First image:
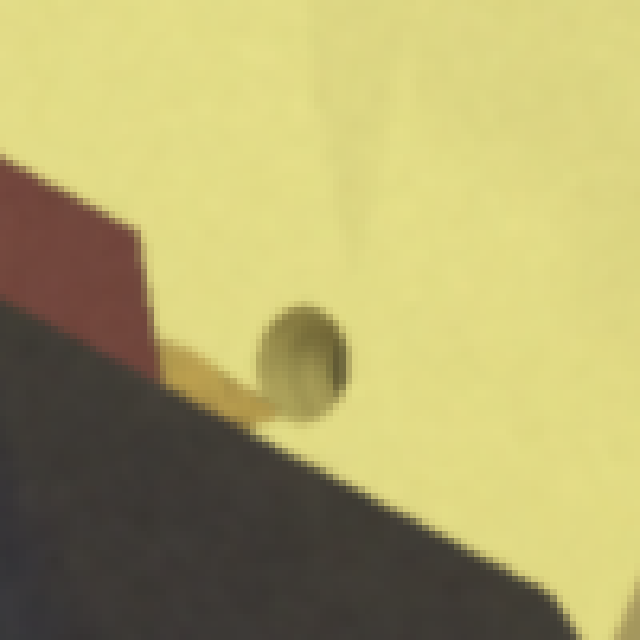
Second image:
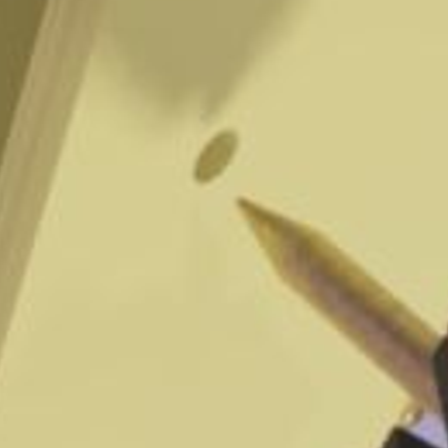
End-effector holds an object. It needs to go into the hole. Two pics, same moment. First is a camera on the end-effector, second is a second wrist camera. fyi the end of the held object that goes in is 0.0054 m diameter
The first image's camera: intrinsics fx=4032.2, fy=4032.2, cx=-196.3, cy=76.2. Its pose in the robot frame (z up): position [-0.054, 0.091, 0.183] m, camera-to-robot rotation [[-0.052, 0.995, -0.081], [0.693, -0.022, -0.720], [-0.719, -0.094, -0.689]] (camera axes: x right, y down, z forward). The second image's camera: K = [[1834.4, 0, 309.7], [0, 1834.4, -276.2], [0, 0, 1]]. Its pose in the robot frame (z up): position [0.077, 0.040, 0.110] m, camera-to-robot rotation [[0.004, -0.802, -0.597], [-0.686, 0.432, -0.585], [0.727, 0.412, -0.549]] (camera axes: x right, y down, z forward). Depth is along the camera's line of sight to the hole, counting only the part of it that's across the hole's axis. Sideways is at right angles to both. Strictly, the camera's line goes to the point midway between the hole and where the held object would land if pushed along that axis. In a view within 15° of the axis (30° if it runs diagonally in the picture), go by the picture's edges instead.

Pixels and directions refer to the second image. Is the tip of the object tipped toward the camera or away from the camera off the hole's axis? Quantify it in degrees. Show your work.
If it were straight, the object would be seen about 63° from end-on
It's seen about 65° from end-on
Its rear end leans 65 - 63 = 2° away from the camera, so its tip points toward the camera
=> 2° toward
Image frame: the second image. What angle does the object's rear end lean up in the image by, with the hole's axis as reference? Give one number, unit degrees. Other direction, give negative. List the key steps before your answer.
Tip at (237, 200)
20 mm back along its center line: (402, 345)
If it were straight, that would be at (407, 333)
The difference has a component of 12.4 px down in the image
At about 12.32 px/mm, that's 12.4 / 12.32 = 1.0 mm
Its rear end leans asin(1.0 / 20) = 3° that way, so its tip points up in the image
=> -3
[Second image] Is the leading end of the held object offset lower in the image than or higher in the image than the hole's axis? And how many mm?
1.9 mm lower
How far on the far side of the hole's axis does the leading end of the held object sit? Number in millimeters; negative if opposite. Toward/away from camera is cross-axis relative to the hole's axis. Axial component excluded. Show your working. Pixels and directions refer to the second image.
The second image: tip at (237, 200), hole at (216, 156)
The first image: tip at (272, 413), hole at (302, 364)
Let g be the gap along the axis, d the offset away from the second image's camera, and s the offset downward in the second image
s ≈ 1.9 mm
In the second image it looks 3.9 mm out along the axis: 0.88 g + 0.48 d = 3.9
In the first image it looks 2.4 mm across the axis (down is positive): -0.86 d - 0.51 s = 2.4
Solving: g = 6.6 mm, d = -3.9 mm
=> -3.9
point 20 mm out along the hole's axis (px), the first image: (27, 345)
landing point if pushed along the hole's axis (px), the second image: (187, 160)
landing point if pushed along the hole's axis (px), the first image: (358, 418)
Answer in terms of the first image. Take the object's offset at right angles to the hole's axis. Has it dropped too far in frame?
Yes
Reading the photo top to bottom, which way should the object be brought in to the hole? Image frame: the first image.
Toward the top
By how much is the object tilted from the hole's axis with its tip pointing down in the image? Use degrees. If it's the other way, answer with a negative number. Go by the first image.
+3
